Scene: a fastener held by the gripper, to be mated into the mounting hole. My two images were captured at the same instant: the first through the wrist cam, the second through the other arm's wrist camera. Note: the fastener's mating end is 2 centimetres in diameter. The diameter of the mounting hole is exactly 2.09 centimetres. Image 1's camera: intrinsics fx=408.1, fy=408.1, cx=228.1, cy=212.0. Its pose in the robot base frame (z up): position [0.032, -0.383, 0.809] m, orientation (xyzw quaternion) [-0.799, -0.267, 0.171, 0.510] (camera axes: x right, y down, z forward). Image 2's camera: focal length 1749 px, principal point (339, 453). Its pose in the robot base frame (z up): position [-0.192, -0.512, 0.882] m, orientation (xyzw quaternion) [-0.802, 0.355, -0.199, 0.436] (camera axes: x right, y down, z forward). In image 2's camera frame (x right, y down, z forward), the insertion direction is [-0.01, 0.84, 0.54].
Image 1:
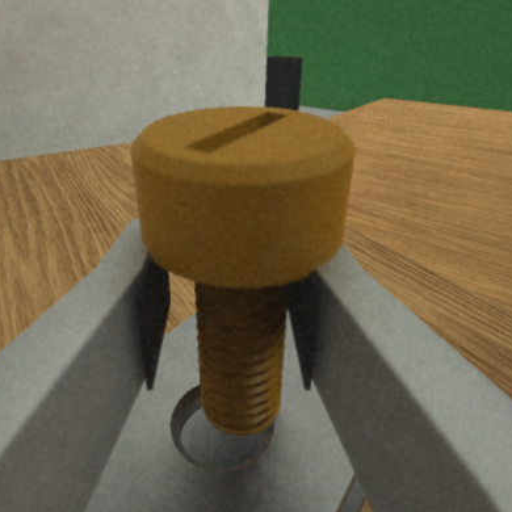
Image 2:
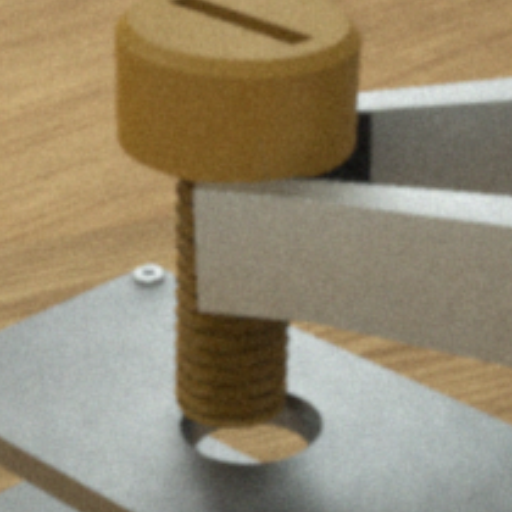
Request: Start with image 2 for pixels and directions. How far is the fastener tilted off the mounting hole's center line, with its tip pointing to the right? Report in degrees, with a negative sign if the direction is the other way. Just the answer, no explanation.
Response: -2.5
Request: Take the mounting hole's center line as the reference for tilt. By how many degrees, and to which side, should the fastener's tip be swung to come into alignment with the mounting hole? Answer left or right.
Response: 2.5 degrees, right
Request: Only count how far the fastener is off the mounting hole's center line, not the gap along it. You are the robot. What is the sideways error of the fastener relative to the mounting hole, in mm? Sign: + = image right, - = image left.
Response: -4 mm
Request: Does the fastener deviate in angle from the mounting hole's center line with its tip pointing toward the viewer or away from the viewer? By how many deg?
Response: 0.9 degrees away
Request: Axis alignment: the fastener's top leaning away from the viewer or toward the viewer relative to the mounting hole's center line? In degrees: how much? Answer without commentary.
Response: 0.9 degrees toward
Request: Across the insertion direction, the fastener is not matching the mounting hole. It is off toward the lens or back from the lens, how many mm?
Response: Back from the lens, 5 mm.
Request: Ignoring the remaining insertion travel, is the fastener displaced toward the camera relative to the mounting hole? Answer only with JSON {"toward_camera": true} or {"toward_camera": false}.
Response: {"toward_camera": false}
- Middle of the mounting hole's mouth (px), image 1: (222, 420)
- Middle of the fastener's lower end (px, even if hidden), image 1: (240, 400)
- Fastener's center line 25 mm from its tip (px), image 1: (241, 324)
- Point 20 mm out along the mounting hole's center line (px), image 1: (221, 357)
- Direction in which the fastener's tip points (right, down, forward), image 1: [0.01, 0.89, 0.46]
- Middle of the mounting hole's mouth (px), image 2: (251, 423)
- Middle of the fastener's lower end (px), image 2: (230, 401)
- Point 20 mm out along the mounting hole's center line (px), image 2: (249, 321)
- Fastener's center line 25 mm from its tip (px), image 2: (233, 273)
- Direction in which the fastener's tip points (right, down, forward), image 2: [-0.05, 0.83, 0.55]
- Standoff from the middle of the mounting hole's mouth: 2 mm
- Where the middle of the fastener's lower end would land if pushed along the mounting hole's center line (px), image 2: (230, 409)
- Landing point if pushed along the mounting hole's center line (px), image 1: (240, 405)
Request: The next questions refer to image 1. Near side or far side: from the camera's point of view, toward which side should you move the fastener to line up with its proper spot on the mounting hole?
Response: Near side
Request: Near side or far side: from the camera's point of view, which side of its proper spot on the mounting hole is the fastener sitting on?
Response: Far side
